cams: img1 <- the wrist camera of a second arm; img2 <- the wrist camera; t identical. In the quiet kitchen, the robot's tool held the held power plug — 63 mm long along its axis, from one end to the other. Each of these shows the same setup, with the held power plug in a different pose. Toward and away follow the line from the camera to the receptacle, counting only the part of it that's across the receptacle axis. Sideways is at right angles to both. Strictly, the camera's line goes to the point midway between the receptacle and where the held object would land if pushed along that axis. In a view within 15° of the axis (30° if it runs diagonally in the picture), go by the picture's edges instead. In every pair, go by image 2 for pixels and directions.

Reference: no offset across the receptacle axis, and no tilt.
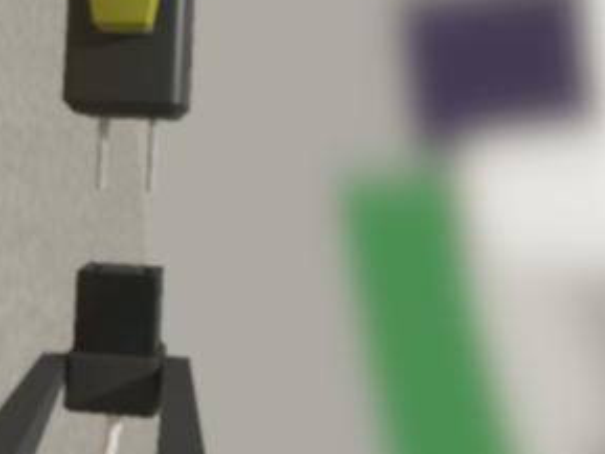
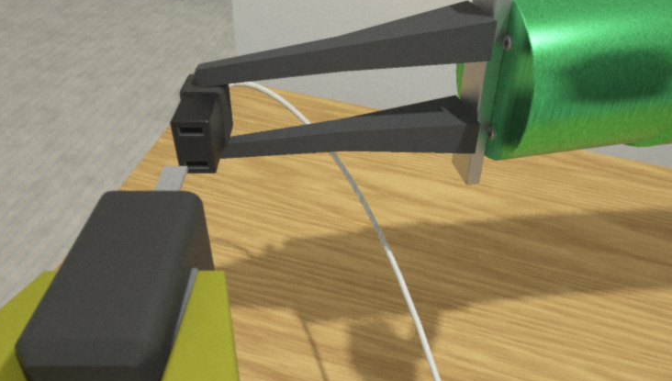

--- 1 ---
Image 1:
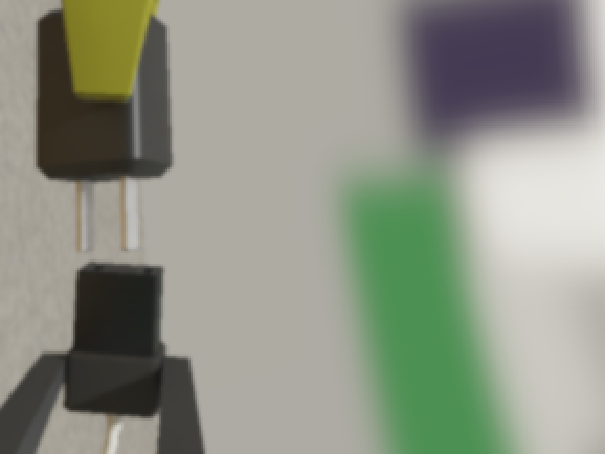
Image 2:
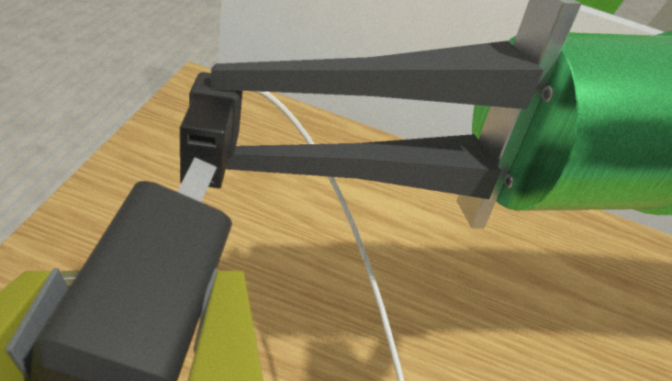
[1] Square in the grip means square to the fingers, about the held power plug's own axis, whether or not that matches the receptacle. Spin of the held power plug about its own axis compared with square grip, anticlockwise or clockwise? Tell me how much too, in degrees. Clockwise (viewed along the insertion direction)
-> 25.7° clockwise

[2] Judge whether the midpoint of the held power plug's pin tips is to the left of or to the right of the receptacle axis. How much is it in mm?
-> 1.0 mm right

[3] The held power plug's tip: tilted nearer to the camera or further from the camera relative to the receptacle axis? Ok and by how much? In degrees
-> 6.9° nearer

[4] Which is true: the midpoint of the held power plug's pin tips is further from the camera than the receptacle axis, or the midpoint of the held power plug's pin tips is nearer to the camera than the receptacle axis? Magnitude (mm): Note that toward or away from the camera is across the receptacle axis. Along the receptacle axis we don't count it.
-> 3.6 mm further

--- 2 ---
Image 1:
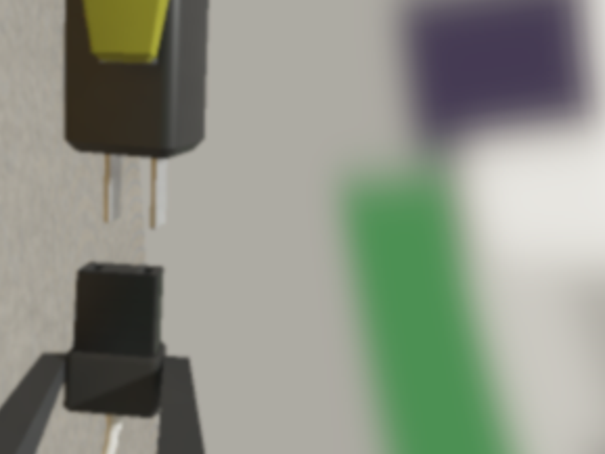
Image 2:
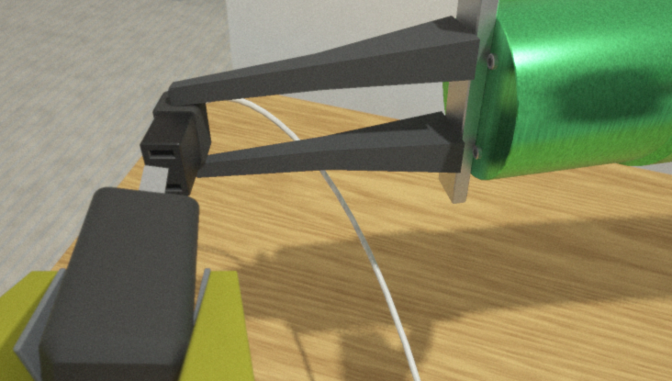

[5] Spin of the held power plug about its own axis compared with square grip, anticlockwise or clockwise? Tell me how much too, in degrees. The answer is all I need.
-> 15.7° clockwise

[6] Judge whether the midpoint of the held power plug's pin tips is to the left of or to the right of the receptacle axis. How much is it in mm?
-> 1.2 mm left

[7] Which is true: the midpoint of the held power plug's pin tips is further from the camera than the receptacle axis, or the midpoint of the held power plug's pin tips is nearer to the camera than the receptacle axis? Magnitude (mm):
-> 2.6 mm nearer
